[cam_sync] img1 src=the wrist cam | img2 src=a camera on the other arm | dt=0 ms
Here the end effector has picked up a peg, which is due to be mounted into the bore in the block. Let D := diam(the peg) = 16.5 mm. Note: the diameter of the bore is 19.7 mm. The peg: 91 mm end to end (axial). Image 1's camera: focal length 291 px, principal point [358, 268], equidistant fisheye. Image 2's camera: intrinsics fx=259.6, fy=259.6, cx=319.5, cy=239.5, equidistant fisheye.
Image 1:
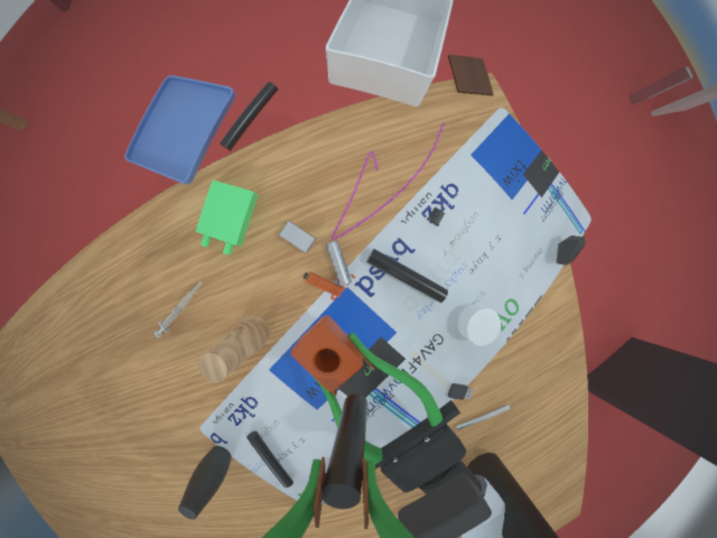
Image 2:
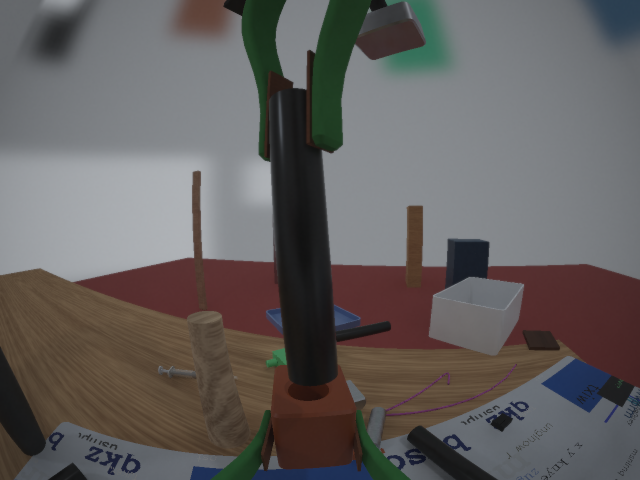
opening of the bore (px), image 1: [326, 361]
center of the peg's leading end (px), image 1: [355, 404]
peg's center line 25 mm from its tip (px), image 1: [353, 422]
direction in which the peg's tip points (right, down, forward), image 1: [0.06, -0.01, 1.00]
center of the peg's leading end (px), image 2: [313, 373]
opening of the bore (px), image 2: [308, 387]
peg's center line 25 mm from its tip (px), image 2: [306, 302]
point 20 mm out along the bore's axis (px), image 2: [307, 351]
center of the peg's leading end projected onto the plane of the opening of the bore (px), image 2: [314, 430]
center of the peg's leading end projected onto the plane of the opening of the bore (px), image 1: [355, 388]
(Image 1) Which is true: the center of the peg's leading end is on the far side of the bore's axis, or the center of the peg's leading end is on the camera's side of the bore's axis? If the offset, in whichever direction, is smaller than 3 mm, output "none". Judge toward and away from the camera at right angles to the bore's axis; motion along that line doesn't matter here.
far side
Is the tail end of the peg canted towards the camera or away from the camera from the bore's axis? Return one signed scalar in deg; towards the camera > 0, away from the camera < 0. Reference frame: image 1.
-1
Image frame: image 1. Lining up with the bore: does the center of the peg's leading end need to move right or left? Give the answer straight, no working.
left
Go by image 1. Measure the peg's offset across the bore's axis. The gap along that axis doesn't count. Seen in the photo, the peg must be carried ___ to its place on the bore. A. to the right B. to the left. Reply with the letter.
B
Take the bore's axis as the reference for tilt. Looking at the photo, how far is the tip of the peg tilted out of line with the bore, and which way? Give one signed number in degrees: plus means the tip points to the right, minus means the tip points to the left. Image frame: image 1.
4°
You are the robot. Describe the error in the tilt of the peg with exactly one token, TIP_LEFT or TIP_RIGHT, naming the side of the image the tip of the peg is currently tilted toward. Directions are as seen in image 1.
TIP_RIGHT
